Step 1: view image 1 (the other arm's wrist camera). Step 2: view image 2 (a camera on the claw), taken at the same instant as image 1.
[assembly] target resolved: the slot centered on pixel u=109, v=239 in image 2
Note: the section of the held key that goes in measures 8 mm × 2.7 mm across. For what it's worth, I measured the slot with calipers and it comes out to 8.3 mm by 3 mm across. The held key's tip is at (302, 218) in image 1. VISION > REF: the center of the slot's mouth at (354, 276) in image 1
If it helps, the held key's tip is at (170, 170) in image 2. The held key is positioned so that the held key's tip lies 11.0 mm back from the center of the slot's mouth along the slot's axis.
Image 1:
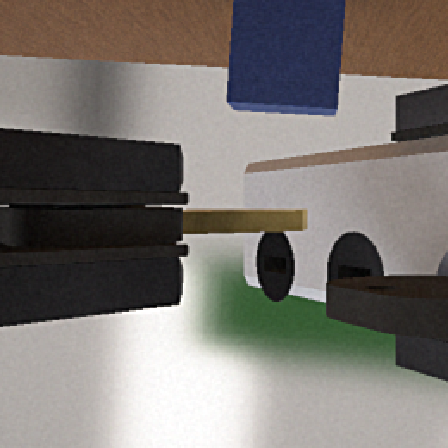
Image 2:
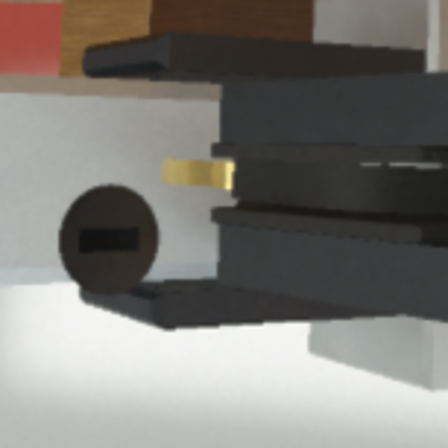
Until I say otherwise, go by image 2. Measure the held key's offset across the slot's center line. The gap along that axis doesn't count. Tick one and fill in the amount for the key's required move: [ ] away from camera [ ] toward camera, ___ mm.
Toward camera, 0.9 mm
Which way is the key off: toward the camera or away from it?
Away from the camera, 0.9 mm.
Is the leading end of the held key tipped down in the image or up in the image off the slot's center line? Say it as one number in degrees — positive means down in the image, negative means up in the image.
0
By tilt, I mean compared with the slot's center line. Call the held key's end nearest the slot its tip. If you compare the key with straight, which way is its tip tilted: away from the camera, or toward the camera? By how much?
Toward the camera, 2 degrees
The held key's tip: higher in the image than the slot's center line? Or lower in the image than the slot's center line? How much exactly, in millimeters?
Higher, 9.2 mm
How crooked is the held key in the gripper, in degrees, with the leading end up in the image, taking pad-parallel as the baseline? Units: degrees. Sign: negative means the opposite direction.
+1
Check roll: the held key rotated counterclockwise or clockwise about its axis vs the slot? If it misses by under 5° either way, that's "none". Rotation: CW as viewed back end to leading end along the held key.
none
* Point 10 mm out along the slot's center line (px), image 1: (300, 280)
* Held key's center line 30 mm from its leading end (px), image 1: (92, 223)
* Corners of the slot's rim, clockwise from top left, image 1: (337, 264), (371, 269), (371, 289), (337, 283)
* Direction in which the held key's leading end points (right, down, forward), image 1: [0.83, -0.01, 0.55]
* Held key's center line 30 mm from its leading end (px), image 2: (354, 184)
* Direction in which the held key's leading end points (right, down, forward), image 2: [-0.42, -0.01, 0.91]
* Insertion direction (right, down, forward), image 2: [-0.38, 0.00, 0.92]
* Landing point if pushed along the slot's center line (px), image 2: (125, 167)
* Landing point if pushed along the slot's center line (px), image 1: (362, 218)
